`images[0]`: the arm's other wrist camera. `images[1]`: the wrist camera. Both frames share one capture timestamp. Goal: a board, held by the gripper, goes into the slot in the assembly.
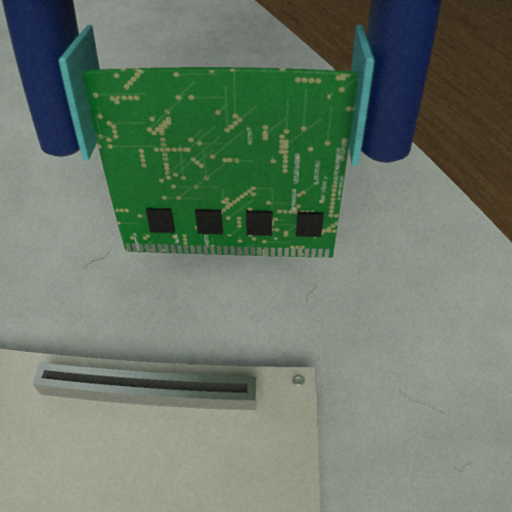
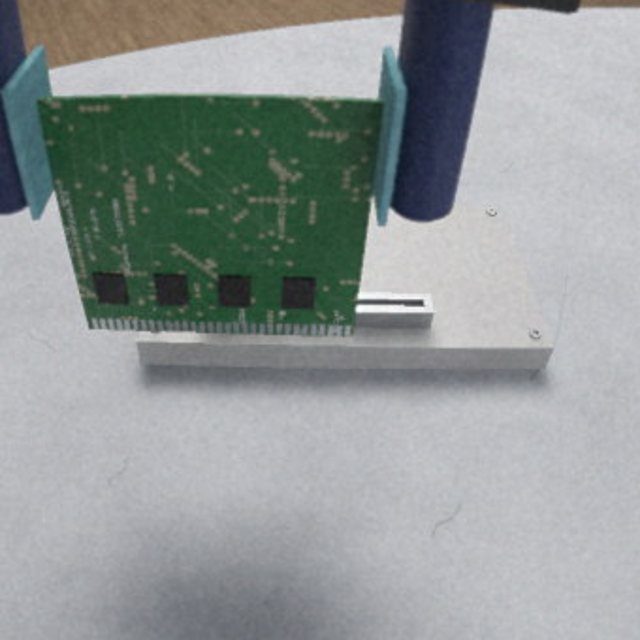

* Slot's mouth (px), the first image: (139, 383)
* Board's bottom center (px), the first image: (227, 253)
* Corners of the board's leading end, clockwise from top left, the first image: (129, 248), (328, 254), (329, 258), (128, 252)
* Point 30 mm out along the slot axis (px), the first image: (116, 327)
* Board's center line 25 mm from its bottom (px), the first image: (222, 190)
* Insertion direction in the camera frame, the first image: [-0.04, 0.71, 0.70]
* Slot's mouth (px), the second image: (317, 300)
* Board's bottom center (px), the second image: (218, 331)
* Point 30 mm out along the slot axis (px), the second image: (323, 220)
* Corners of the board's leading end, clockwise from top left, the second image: (94, 325), (347, 332), (348, 337), (93, 329)
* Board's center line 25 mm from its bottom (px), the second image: (213, 250)
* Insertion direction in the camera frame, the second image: [-0.04, 0.71, 0.70]
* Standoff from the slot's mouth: 22 mm
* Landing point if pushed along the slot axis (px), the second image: (223, 388)
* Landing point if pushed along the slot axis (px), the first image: (230, 297)

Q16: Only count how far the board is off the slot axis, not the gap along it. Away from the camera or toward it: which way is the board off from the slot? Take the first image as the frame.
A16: away

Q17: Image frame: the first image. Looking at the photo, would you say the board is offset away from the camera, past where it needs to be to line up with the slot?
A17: Yes

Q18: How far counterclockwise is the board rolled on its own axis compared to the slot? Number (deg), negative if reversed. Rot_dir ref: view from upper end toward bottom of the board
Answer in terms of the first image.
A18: 0

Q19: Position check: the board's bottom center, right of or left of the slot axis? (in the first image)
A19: Right
